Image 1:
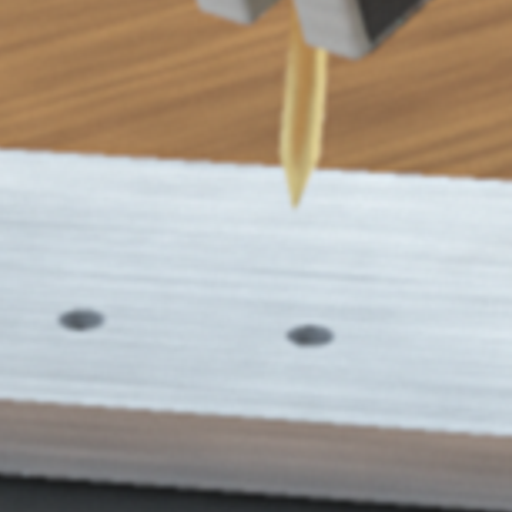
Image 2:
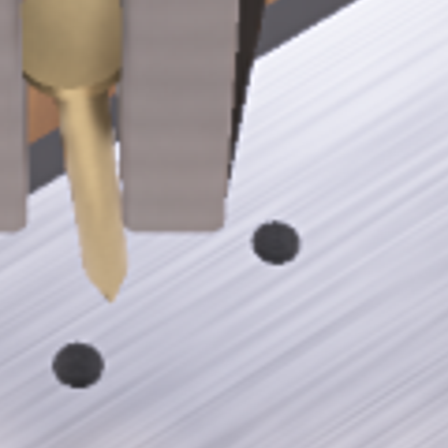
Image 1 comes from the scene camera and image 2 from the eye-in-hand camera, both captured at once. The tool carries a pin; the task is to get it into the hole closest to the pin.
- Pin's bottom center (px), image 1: (294, 207)
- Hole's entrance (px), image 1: (310, 335)
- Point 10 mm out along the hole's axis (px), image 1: (311, 234)
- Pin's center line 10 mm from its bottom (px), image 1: (303, 106)
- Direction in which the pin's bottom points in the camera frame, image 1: [-0.09, 0.94, 0.33]
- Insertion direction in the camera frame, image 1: [-0.01, 0.95, 0.31]
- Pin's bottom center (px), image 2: (111, 300)
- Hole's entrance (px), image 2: (78, 365)
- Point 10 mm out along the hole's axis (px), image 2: (76, 302)
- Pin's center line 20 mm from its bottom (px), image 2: (89, 149)
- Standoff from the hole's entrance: 12 mm
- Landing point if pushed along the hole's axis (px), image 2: (111, 374)
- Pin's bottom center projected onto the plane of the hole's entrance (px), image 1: (293, 323)

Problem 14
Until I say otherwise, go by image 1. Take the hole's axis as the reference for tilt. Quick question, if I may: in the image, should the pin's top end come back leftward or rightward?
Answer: It should come back 4° leftward.

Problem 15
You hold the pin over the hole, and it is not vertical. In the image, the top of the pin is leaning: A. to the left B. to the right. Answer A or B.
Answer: B

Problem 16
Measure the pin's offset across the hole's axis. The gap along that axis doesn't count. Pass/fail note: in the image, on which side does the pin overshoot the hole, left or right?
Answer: Left

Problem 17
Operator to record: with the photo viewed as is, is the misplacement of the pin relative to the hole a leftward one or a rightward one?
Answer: Leftward

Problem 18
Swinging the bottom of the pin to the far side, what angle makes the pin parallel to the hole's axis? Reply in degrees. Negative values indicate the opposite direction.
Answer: -2

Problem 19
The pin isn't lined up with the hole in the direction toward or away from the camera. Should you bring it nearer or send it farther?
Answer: Nearer

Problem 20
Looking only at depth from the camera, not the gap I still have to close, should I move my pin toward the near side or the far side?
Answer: Toward the near side.

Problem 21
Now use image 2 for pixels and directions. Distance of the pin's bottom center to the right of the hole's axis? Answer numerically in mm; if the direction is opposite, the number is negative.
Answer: 3
